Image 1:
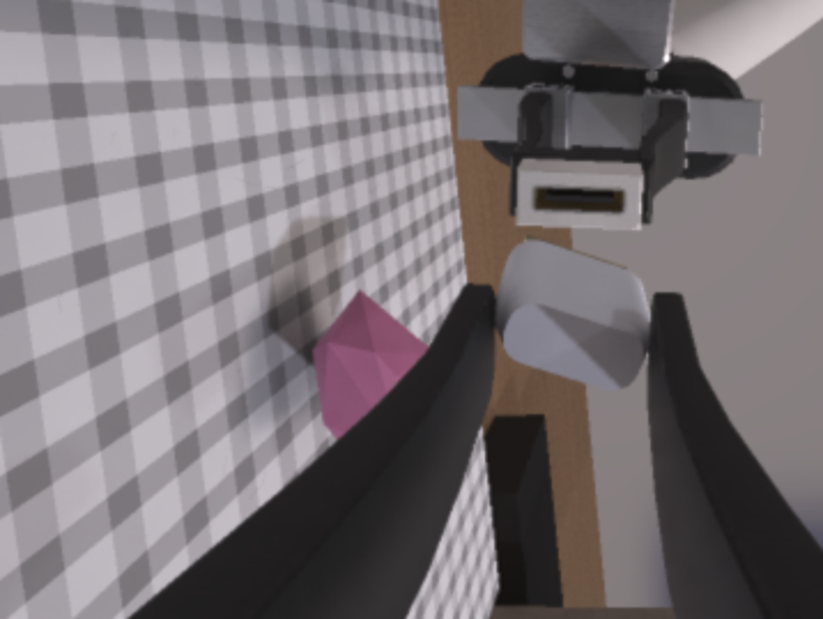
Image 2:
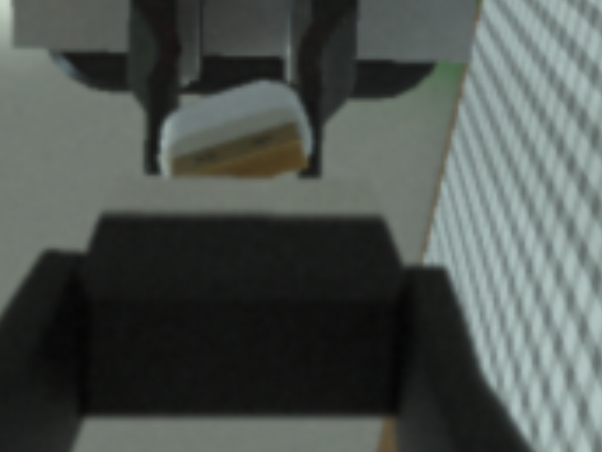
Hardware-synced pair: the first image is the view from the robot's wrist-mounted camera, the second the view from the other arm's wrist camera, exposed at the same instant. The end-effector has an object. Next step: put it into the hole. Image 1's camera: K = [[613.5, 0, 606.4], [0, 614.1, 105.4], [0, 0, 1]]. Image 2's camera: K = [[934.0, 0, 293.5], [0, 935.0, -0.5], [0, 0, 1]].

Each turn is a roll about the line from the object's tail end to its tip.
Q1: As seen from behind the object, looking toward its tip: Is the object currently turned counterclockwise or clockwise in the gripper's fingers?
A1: Clockwise

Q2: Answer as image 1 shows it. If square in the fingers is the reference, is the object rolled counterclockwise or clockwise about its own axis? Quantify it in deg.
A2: Clockwise, 18 degrees

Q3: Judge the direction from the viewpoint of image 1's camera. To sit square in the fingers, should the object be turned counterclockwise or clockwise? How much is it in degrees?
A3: Counterclockwise, 18 degrees
